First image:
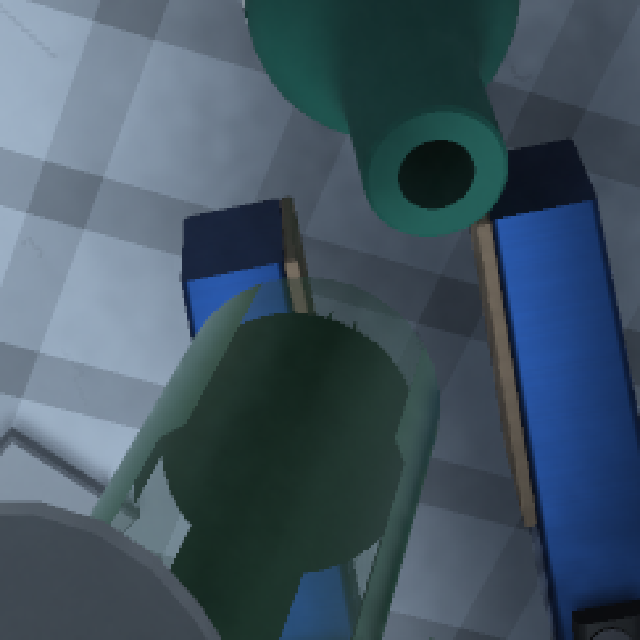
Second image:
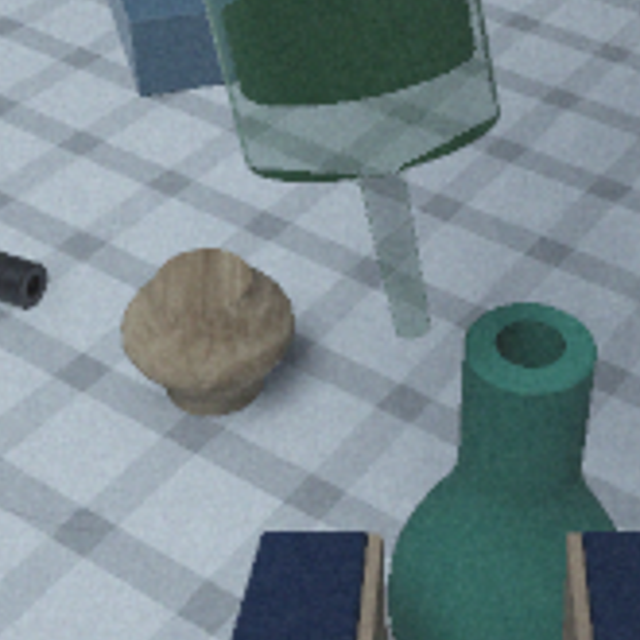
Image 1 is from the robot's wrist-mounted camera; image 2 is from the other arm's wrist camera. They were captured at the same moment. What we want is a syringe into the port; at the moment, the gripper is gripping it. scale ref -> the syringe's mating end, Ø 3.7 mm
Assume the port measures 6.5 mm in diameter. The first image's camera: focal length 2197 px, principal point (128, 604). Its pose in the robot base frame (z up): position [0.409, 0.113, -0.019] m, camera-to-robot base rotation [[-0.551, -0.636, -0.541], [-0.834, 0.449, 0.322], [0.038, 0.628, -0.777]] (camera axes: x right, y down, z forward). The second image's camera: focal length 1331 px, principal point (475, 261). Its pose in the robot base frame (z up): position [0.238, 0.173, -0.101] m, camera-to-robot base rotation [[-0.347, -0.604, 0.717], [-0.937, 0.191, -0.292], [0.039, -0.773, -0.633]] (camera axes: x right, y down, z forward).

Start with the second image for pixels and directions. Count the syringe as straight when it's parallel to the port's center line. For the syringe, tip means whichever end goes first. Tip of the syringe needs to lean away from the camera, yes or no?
Yes
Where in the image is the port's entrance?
(530, 343)
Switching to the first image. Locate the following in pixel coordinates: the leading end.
(339, 328)
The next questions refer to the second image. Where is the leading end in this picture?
(413, 330)
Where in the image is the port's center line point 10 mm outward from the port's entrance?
(538, 258)
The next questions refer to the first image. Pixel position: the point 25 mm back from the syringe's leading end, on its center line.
(292, 440)
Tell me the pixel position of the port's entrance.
(436, 174)
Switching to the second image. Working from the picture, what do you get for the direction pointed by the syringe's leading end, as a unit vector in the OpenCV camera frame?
[0.17, 0.90, 0.40]
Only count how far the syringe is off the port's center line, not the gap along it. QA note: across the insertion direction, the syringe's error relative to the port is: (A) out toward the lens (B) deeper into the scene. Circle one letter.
A
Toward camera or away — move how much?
8 mm away from the camera.
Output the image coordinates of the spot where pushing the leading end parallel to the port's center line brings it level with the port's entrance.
(413, 399)
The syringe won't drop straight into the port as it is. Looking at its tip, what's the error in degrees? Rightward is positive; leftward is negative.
+12°
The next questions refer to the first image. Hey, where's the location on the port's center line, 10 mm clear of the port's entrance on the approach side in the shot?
(454, 234)
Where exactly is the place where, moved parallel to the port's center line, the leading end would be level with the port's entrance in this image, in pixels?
(329, 278)
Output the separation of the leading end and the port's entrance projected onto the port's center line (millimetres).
8
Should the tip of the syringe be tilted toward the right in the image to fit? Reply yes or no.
no
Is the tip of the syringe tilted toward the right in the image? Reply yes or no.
yes
